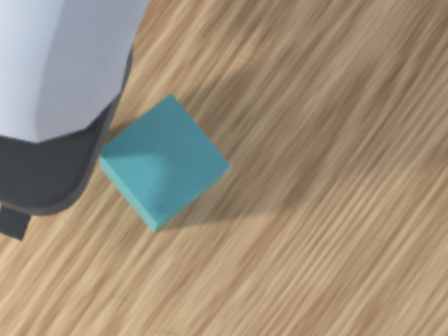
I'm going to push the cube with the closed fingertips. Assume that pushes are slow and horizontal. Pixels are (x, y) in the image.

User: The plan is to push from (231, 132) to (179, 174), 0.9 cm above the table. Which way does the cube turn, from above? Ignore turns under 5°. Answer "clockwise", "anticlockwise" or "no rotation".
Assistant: clockwise
